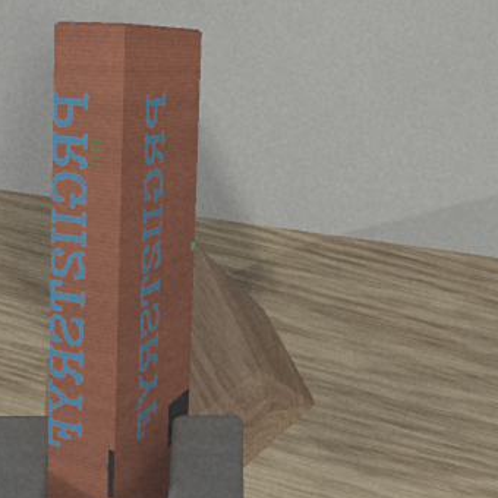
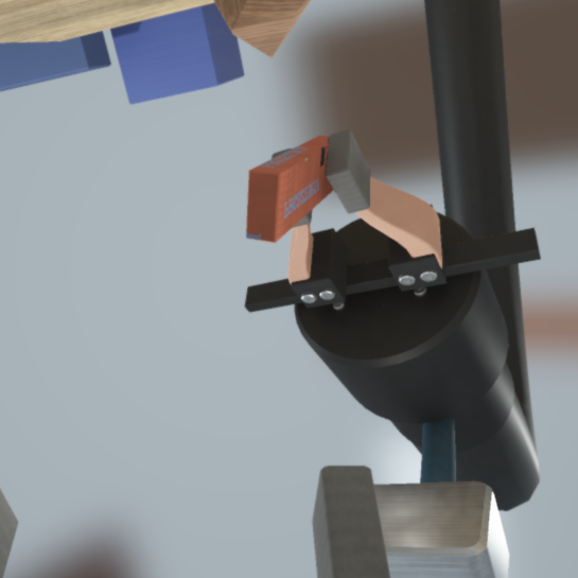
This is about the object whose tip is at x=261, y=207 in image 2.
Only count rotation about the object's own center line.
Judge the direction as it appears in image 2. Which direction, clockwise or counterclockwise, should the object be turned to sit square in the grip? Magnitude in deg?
22 degrees counterclockwise
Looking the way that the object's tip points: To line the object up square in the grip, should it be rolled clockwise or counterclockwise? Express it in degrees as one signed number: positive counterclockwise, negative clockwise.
-22
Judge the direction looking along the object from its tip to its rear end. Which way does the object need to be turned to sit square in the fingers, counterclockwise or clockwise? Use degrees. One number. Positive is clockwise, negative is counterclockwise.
-22
